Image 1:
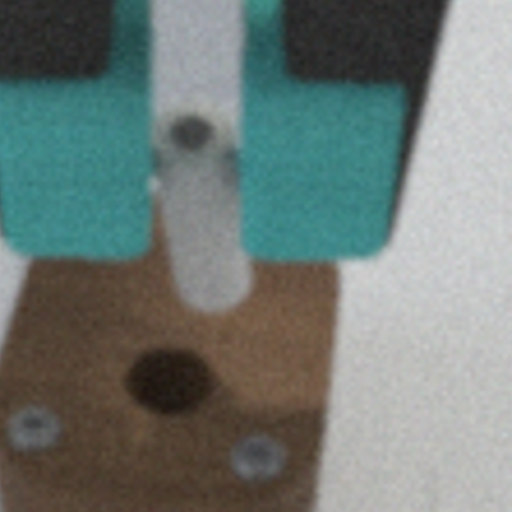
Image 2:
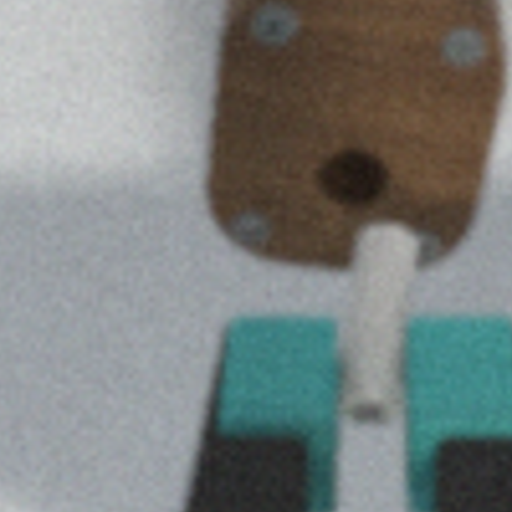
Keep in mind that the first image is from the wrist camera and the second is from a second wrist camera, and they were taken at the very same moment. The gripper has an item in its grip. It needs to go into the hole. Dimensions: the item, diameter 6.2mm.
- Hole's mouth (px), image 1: (170, 380)
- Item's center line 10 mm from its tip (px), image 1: (203, 211)
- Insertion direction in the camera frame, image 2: [0.00, -0.64, 0.76]
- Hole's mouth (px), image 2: (353, 178)
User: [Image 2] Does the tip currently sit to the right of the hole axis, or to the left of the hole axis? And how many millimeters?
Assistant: 3.6 mm right
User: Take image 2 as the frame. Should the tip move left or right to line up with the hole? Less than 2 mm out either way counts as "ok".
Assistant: Left
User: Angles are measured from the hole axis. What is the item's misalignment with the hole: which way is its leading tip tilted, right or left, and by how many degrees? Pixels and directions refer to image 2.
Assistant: Right, 6 degrees
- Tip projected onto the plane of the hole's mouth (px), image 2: (386, 172)
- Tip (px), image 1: (213, 279)
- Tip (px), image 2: (387, 242)
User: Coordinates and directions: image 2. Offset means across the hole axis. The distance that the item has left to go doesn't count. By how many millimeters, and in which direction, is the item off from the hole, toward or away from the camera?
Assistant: 0.9 mm toward the camera
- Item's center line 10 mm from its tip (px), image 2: (378, 323)
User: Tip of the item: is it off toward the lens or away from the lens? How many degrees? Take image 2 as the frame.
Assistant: Toward the lens, 14°
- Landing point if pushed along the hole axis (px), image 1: (210, 373)
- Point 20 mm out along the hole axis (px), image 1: (169, 212)
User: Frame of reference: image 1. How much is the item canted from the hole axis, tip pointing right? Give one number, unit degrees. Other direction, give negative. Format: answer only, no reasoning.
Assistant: 6
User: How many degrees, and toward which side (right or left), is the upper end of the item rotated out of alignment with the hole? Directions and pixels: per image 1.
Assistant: 6° to the left
